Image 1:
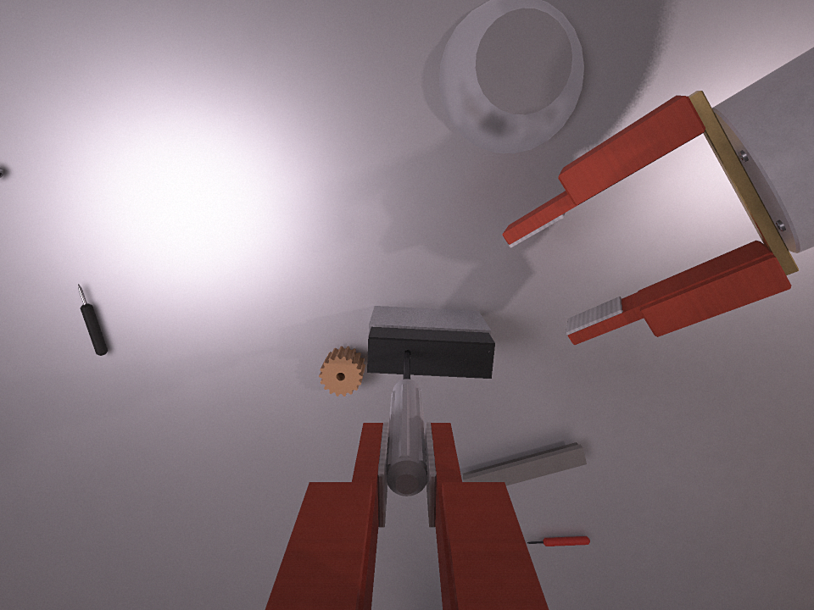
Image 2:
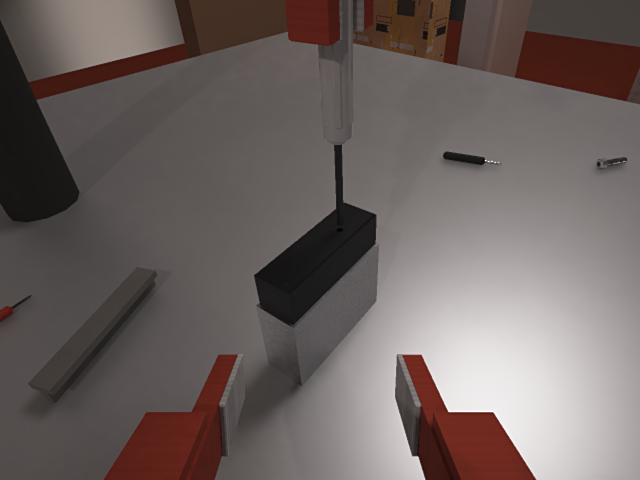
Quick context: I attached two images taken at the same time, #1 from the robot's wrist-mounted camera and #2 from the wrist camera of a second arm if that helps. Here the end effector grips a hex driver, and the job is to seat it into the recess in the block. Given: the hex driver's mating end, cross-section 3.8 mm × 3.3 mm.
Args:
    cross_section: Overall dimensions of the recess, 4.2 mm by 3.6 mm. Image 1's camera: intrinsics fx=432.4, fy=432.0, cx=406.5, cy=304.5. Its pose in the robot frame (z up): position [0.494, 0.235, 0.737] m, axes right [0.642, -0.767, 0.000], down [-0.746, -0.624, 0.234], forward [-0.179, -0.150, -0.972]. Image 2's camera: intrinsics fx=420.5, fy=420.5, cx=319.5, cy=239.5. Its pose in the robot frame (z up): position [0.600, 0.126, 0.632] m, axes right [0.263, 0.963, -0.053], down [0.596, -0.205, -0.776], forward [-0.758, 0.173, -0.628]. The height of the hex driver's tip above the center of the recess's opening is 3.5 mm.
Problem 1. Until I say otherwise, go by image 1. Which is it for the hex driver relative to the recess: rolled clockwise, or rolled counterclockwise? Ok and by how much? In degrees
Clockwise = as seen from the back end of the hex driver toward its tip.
Unclear from this view: probably between 28 degrees clockwise and 10 degrees counterclockwise. I'd look again from closer, or from another side.
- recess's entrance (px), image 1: [407, 352]
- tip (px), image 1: [406, 354]
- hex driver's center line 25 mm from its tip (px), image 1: [406, 371]
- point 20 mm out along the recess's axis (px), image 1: [408, 365]
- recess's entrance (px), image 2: [339, 229]
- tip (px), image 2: [340, 224]
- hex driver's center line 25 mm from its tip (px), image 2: [339, 184]
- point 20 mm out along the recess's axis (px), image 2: [339, 199]
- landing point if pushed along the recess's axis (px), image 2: [340, 229]
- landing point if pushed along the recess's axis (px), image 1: [406, 352]
